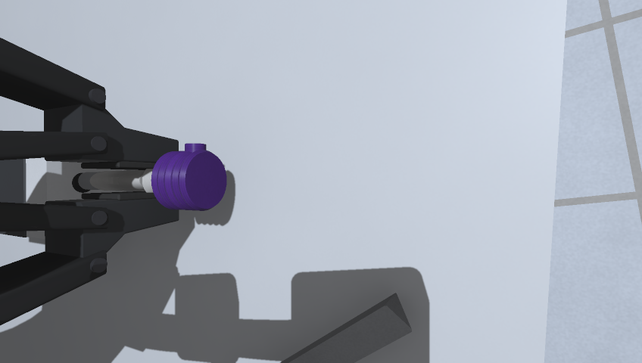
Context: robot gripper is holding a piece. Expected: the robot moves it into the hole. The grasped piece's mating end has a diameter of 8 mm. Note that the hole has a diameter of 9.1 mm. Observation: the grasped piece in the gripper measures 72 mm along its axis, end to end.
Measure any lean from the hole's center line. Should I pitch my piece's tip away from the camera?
Yes.
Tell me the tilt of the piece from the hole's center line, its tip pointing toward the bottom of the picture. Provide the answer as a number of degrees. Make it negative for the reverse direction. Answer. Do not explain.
0
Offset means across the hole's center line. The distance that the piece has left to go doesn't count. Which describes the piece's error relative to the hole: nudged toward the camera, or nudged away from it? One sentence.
It's nudged away from the camera.
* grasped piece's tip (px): (87, 180)
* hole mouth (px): (83, 182)
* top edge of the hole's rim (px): (83, 172)
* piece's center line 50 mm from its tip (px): (165, 180)
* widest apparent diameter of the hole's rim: 22 px
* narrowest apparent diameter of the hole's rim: 20 px
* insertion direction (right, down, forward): [-0.89, 0.00, 0.46]
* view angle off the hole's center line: 27°
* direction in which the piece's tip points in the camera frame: [-0.91, 0.00, 0.42]
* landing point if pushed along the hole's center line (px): (86, 180)
